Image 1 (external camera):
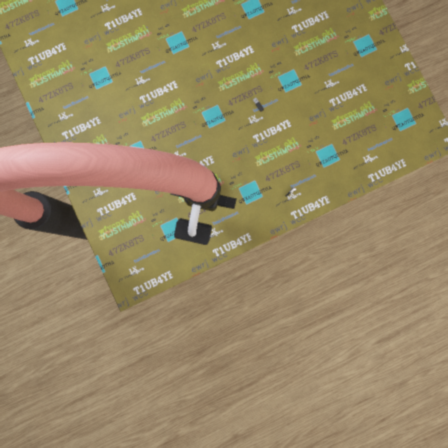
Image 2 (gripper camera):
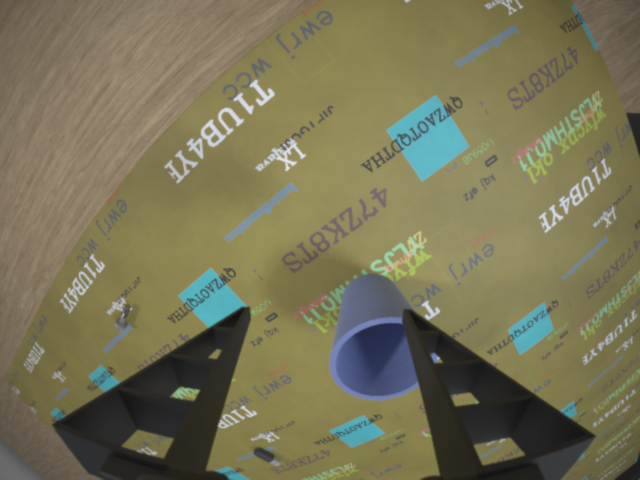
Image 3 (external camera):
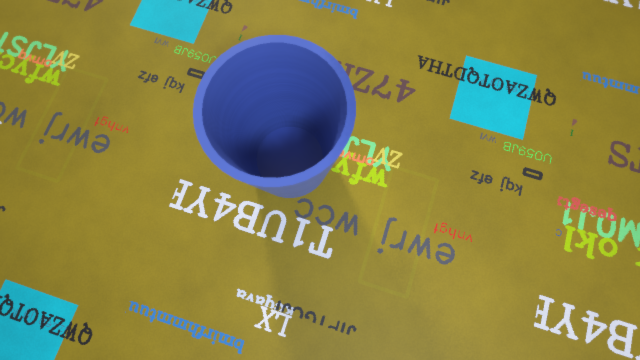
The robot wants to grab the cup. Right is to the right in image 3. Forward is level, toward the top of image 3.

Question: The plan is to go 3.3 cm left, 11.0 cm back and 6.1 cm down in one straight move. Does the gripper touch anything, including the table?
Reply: Yes.
